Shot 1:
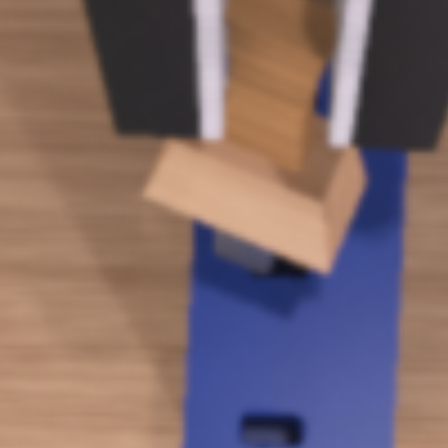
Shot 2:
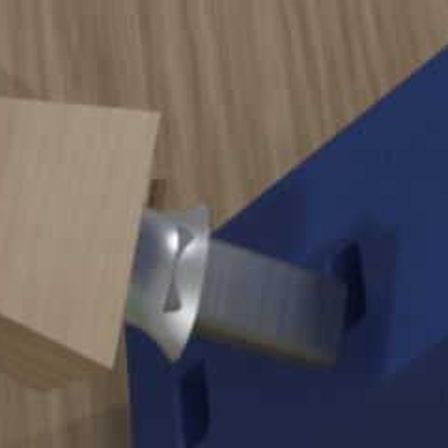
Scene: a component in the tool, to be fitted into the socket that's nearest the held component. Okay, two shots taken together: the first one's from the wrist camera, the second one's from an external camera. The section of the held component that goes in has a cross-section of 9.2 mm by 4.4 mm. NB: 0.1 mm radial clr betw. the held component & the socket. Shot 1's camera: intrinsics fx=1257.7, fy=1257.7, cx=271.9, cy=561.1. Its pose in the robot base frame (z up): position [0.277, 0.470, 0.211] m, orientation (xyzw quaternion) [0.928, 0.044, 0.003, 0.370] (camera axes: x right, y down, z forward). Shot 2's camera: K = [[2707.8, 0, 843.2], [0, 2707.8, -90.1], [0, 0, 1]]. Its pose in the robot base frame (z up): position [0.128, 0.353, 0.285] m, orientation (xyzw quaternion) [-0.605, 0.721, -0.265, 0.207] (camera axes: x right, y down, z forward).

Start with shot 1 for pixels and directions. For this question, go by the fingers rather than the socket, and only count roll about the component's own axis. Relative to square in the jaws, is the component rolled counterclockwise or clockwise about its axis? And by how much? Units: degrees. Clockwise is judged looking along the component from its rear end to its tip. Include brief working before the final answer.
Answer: Across its tip, its midline runs from (217,240) to (271,263)
Square in the fingers, that would run from (215,250) to (273,254)
So it's rolled about 19° clockwise
Answer: clockwise, 19°
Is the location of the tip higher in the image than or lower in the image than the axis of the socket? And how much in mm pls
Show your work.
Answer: Tip at (244,252), socket at (280,260)
Gap along the axis ≈ 2.5 mm
Pushed straight in, it lands at (244,256)
Its miss has a component of 3.8 px up in the image
Scale that way ≈ 6.56 px/mm
Offset = 3.8 / 6.56 = 0.6 mm
Answer: higher, 0.6 mm
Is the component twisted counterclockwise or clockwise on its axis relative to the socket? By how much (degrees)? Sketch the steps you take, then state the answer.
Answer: Across its tip, its midline runs from (217,240) to (271,263)
Matched to the socket, that would run from (215,250) to (273,254)
So it's rolled about 20° clockwise
Answer: clockwise, 20°
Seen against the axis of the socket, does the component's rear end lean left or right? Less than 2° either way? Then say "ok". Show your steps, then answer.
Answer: Tip at (244,252)
50 mm back along its center line: (267,113)
If it were straight, that would be at (239,141)
The difference has a component of 28.4 px right
At about 9.03 px/mm, that's 28.4 / 9.03 = 3.1 mm
Its rear end leans asin(3.1 / 50) = 4° that way, so its tip points left
Answer: right
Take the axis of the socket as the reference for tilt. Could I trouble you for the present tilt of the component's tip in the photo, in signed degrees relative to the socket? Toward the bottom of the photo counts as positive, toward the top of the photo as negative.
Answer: +4°
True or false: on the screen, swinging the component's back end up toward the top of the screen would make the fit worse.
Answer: True
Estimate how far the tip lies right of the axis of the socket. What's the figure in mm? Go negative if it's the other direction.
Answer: -5.4
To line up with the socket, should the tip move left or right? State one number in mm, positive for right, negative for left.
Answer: 5.4
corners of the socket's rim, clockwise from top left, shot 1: (250,243), (311,246), (310,276), (248,273)
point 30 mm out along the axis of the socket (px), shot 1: (284,204)
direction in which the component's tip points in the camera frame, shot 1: [-0.07, 0.06, 1.00]
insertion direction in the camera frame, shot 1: [-0.01, 0.00, 1.00]
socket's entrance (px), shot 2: (345,286)
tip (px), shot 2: (330,326)
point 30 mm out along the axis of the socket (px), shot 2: (104,206)
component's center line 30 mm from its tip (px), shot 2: (71,243)
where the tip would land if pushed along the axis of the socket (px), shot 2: (349,332)
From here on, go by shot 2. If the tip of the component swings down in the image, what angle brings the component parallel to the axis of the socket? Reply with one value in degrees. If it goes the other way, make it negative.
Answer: 0
